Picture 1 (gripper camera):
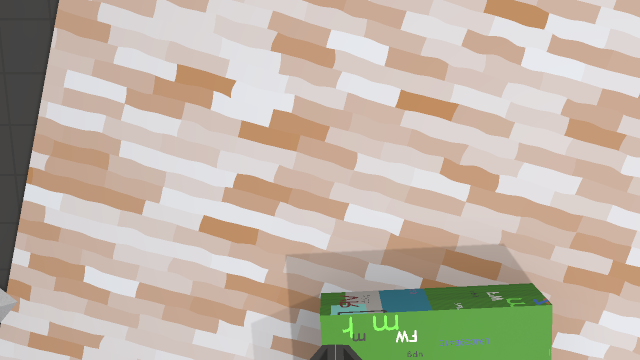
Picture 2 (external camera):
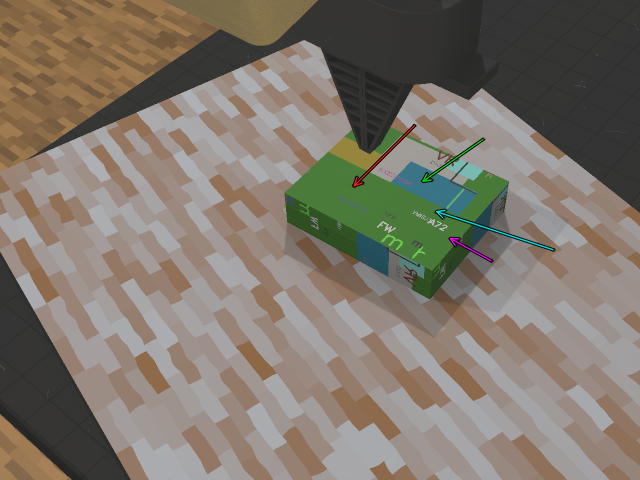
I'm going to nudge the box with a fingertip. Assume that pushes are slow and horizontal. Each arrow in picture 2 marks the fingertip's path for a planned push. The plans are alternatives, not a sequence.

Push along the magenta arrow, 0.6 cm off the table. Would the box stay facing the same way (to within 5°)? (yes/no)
yes

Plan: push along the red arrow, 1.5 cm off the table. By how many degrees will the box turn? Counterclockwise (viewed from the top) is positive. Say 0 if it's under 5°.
28
